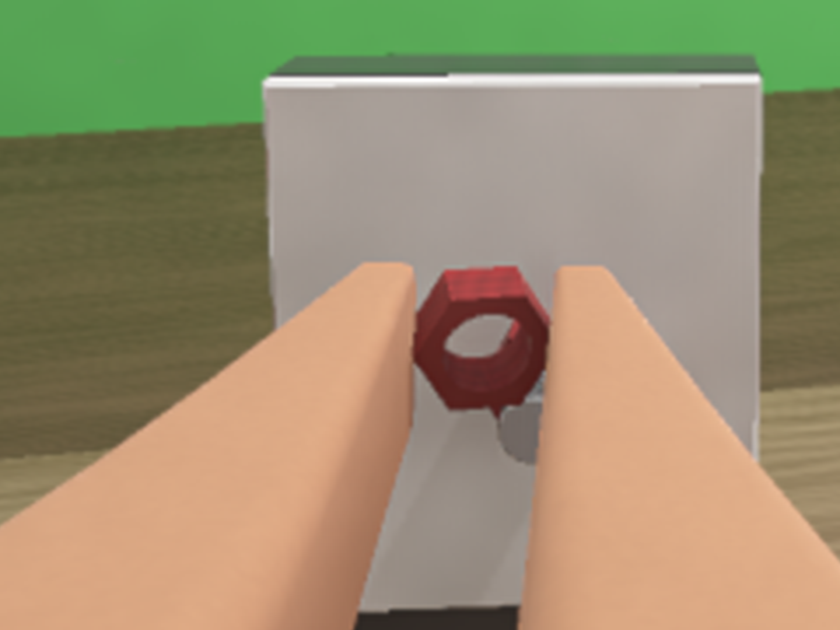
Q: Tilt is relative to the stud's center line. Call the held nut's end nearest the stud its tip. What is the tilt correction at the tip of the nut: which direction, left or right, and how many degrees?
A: Right, 16°
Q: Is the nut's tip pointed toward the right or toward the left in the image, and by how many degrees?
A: Toward the left, 16°
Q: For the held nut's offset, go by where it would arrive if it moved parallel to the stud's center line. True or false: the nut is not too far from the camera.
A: True
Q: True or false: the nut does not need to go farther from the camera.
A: False
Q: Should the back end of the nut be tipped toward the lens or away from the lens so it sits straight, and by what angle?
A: Toward the lens, 8°
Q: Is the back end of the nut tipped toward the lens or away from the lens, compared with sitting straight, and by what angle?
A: Away from the lens, 8°
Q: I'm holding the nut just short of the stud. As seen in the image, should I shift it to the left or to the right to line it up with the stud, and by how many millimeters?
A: To the right, 6.5 mm
